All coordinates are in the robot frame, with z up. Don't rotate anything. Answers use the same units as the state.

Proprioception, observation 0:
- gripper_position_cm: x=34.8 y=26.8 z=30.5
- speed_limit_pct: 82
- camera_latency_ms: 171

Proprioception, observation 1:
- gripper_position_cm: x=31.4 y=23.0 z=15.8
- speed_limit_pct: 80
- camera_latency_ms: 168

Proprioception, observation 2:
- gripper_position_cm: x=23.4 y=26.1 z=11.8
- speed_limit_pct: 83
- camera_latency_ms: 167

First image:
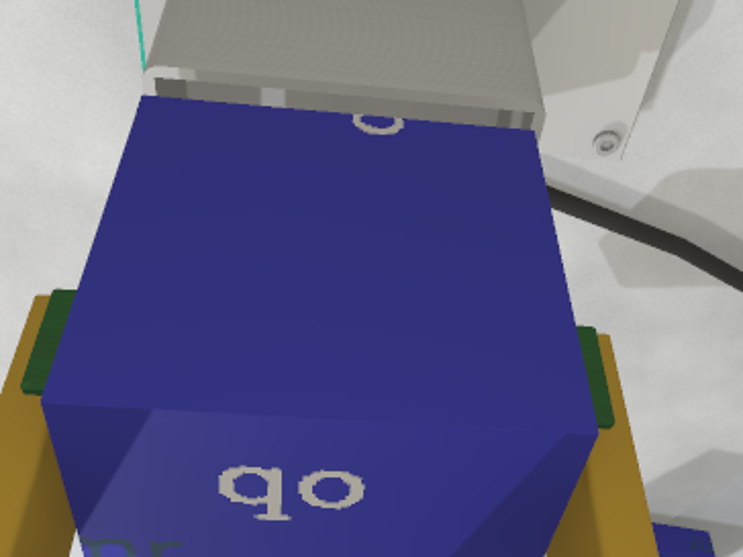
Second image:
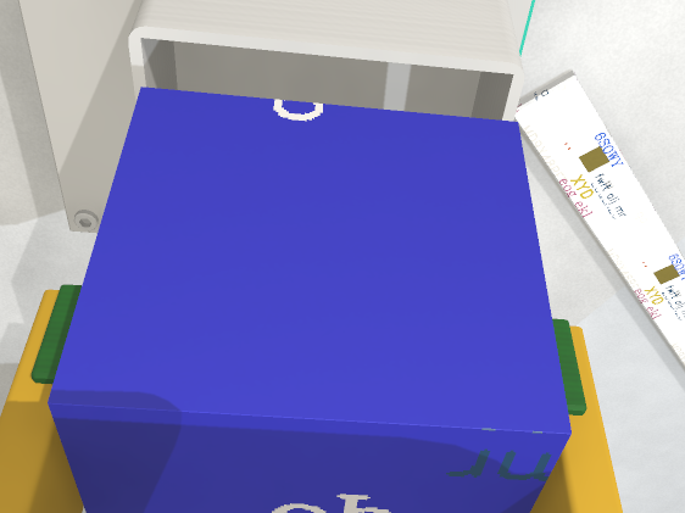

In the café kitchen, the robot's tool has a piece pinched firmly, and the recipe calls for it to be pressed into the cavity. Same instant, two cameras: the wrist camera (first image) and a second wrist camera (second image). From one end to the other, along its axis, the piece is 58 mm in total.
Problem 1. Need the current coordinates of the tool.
x=23.4 y=26.1 z=11.8
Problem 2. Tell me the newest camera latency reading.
167 ms
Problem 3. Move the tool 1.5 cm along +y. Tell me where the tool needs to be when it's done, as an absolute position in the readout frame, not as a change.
x=23.4 y=27.6 z=11.8
